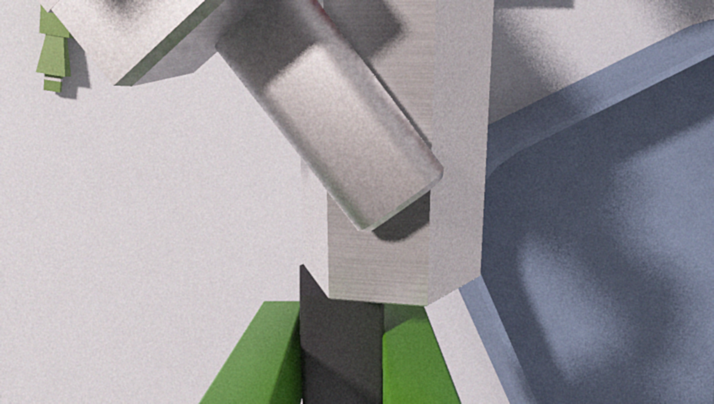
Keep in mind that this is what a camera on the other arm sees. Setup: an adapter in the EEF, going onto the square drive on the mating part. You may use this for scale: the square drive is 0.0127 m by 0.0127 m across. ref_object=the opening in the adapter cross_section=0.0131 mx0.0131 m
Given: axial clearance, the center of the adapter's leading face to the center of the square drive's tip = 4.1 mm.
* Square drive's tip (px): (339, 277)
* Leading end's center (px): (389, 271)
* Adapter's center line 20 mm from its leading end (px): (390, 134)
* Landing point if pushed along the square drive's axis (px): (389, 297)
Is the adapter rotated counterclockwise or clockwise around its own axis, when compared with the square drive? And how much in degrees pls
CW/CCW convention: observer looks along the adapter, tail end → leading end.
15.7° clockwise
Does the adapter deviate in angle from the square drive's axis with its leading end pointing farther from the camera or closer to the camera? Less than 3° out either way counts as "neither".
neither
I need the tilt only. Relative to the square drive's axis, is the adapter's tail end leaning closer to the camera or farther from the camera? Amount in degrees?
0.0°
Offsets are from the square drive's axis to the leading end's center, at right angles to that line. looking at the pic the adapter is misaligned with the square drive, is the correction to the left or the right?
to the left
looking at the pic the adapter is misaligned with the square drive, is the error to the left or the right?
to the right
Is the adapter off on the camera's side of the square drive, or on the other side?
the camera's side
